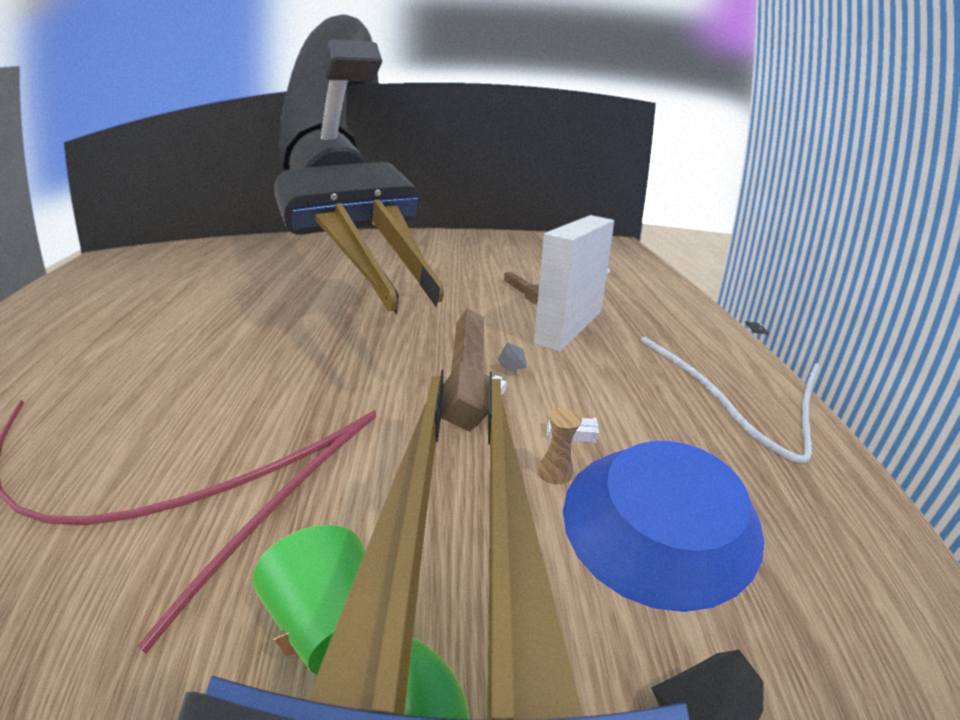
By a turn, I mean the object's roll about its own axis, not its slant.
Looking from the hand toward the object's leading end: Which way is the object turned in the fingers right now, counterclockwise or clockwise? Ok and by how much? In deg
Clockwise, 30.6°
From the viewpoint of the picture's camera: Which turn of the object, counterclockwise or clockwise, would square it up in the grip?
Counterclockwise
